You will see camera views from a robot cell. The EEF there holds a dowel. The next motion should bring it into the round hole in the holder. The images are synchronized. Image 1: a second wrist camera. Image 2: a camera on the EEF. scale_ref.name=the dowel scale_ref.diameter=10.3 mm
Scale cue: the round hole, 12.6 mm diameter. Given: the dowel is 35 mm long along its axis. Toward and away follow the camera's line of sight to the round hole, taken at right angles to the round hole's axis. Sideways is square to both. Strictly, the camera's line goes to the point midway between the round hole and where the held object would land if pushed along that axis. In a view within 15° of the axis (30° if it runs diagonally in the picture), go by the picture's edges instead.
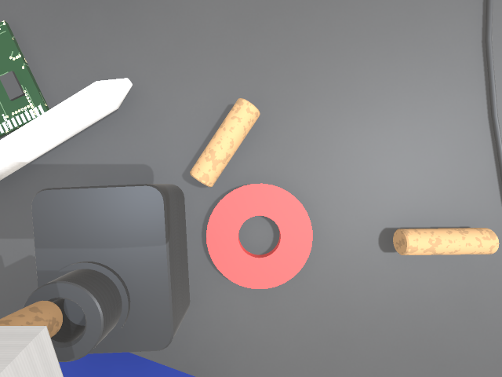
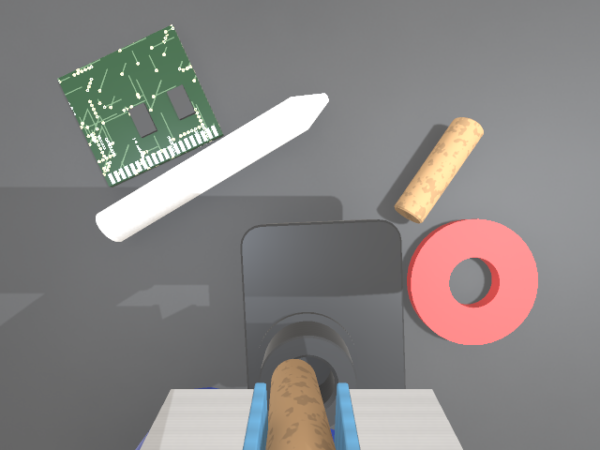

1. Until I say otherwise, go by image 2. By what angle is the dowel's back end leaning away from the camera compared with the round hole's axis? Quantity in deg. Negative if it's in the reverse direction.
-5.9
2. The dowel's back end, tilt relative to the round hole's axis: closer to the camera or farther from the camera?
closer
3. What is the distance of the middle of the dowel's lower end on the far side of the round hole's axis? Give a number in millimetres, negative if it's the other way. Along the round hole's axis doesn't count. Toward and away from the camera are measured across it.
-1.9
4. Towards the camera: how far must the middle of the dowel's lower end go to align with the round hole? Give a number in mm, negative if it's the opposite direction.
-1.9
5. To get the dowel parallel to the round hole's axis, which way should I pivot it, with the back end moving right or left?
left
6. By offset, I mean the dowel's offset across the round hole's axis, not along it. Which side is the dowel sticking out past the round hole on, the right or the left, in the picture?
left
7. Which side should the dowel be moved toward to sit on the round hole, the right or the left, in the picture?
right
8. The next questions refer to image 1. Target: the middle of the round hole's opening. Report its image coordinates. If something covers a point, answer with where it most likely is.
(61, 322)
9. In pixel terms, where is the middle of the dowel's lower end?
(44, 319)
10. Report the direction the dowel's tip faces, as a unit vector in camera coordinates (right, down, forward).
[-0.07, 0.06, 1.00]
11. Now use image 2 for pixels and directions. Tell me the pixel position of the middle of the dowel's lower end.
(293, 381)
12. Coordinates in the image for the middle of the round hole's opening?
(307, 385)
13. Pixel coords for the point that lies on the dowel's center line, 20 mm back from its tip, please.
(298, 436)
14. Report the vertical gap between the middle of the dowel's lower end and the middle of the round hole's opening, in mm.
1.6 mm
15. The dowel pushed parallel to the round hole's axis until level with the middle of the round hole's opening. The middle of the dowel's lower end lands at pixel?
(294, 377)
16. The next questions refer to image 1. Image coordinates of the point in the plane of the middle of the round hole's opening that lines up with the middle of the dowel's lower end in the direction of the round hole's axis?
(49, 316)
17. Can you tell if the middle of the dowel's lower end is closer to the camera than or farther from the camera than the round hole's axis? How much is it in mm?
farther, 1.6 mm
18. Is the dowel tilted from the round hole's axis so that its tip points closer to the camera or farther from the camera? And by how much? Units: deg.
farther, 6.4°
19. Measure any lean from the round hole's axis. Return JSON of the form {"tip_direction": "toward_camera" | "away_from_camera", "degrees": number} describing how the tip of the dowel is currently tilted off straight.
{"tip_direction": "away_from_camera", "degrees": 6.4}
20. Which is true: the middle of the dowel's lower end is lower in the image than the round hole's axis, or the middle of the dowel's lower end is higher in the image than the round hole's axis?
higher
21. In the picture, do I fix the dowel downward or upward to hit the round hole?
Fix it downward in the picture.
